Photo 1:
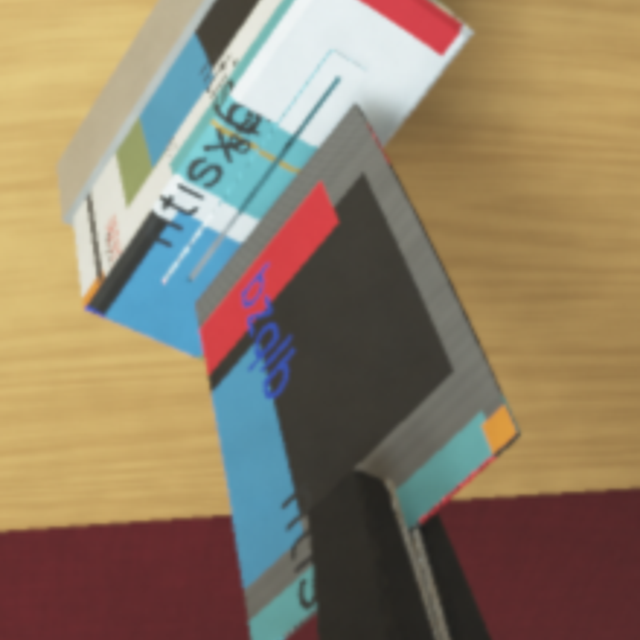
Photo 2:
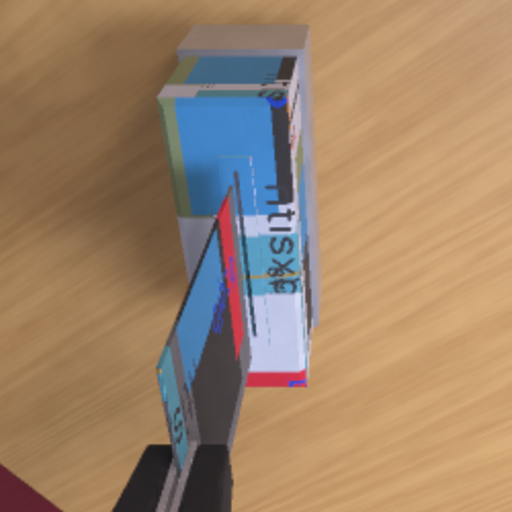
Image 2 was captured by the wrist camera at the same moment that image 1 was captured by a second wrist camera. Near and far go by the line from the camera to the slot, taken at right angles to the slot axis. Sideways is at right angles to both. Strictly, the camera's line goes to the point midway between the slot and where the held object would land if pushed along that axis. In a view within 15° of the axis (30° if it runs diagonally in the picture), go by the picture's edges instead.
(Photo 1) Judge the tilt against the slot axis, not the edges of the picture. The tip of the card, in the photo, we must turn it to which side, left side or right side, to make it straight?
left
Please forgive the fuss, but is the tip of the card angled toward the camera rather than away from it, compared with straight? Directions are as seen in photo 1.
Yes
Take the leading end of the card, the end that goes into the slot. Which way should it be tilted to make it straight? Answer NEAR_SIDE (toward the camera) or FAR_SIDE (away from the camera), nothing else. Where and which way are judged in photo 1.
FAR_SIDE
